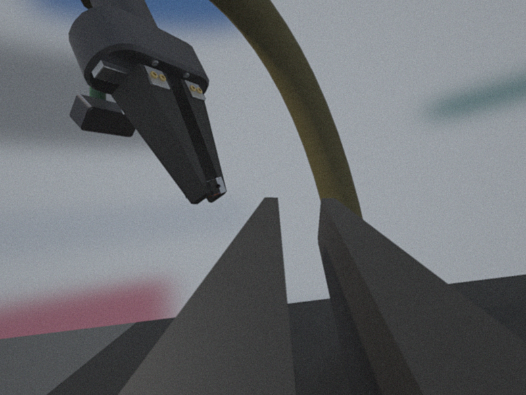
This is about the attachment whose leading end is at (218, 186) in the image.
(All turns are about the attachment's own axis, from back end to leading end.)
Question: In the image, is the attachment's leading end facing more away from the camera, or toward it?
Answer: Toward
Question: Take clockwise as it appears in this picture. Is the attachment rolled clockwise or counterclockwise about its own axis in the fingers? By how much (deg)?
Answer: 11 degrees counterclockwise
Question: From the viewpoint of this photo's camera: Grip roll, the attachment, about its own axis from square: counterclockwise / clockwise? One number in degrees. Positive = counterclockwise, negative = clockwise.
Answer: 11
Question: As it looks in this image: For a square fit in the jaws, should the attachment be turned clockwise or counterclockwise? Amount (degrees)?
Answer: 11 degrees clockwise
